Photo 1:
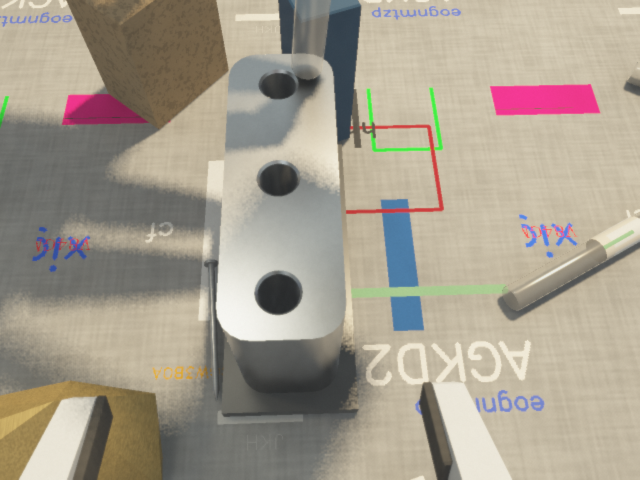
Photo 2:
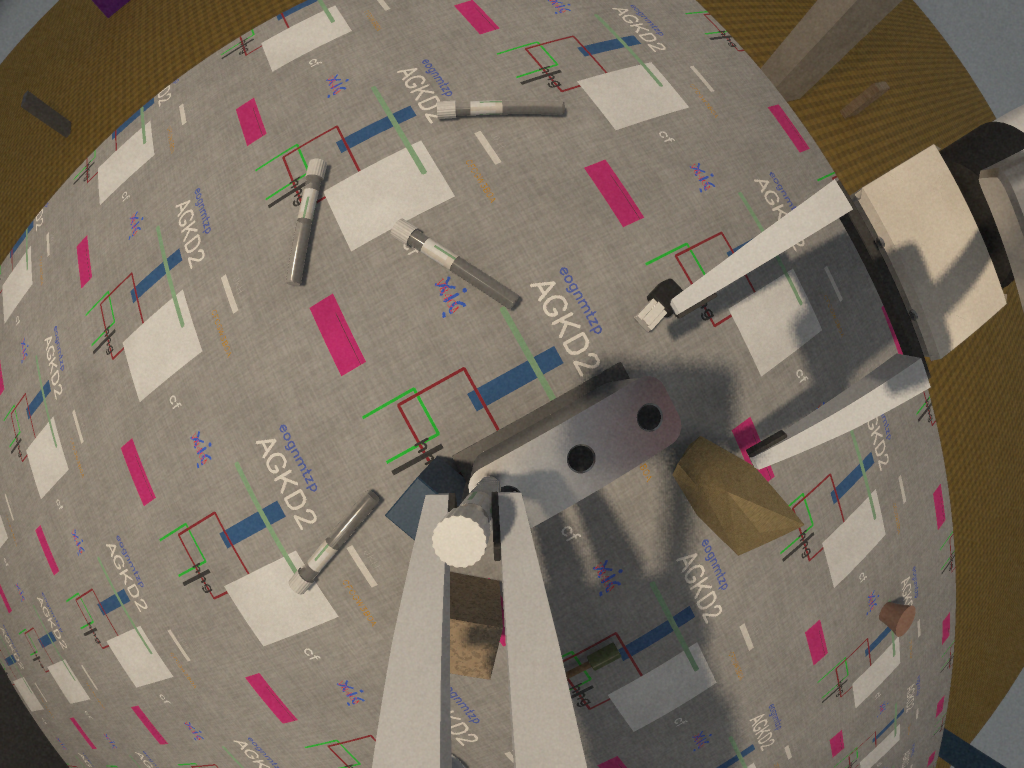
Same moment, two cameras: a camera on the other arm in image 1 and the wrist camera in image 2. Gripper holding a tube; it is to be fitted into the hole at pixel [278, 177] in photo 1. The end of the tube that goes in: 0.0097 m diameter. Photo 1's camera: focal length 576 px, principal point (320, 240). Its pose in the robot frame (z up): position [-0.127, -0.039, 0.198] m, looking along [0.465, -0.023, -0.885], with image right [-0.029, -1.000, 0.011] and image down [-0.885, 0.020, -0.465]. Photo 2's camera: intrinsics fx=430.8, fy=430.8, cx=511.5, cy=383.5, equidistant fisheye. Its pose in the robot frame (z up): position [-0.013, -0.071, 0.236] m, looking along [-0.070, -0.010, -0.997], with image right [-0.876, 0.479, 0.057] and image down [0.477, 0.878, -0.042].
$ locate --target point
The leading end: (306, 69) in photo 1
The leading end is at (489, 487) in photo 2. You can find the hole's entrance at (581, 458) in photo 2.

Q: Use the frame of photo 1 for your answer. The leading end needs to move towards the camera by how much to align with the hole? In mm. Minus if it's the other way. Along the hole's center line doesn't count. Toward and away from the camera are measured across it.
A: 38.4

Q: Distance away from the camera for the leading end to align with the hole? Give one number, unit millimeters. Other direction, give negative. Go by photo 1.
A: -38.4

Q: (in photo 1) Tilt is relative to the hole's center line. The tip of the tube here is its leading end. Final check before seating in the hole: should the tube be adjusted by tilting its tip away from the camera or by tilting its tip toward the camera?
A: It should be adjusted by tilting its tip 3° away from the camera.

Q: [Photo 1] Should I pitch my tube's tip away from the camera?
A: Yes.

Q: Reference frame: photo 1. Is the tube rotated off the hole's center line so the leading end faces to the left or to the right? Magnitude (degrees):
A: Left, 5°

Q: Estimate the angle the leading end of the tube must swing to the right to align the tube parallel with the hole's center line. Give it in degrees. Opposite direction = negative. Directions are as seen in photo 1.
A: 5

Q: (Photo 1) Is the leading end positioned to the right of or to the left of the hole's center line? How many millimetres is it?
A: Right, 9.8 mm

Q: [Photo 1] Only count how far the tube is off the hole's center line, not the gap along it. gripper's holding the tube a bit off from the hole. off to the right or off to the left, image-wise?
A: to the right
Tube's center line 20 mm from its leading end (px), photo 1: (311, 14)
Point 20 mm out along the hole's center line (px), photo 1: (274, 133)
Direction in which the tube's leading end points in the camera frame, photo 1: [-0.09, 0.51, 0.85]
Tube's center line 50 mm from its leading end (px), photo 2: (475, 512)
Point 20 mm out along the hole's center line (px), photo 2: (592, 465)
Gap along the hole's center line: 2.1 mm
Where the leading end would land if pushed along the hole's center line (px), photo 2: (489, 486)
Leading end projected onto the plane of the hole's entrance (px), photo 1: (306, 74)

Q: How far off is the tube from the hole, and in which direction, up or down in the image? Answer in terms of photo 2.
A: 11.0 mm down

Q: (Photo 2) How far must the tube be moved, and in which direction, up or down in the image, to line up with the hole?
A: 11.0 mm up

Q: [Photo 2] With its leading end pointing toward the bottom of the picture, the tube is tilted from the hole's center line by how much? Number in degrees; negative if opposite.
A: 3

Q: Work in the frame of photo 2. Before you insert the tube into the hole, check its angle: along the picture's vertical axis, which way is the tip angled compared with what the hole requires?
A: Down
